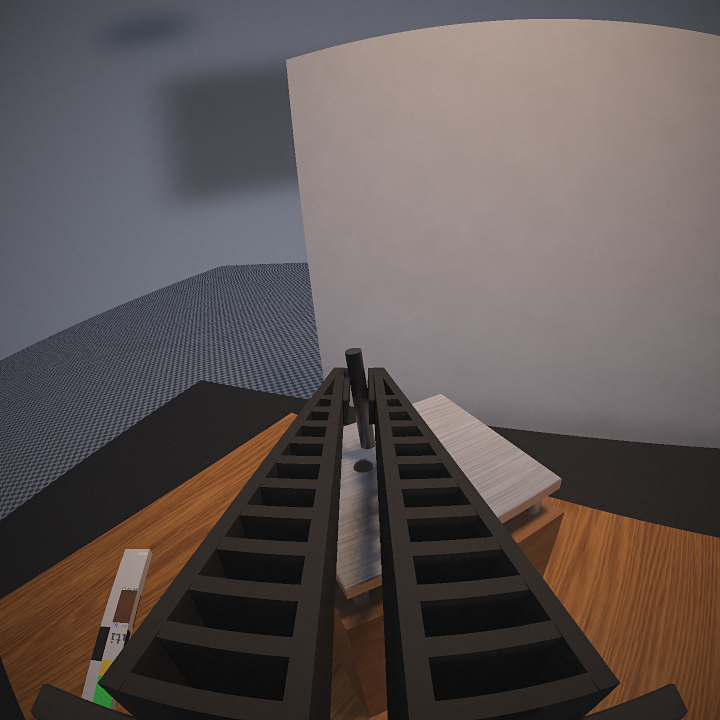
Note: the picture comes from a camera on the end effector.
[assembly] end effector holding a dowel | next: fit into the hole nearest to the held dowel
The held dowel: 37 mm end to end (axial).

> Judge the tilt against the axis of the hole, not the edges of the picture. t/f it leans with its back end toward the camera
false

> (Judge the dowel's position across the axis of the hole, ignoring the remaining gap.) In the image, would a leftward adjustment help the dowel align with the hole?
Yes

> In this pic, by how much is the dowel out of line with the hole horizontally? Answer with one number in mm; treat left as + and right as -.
-2.6 mm

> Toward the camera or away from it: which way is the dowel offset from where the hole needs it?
Away

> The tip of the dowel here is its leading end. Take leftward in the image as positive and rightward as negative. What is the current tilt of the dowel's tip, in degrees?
-3°

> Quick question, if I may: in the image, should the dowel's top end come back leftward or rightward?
It should come back 3° rightward.
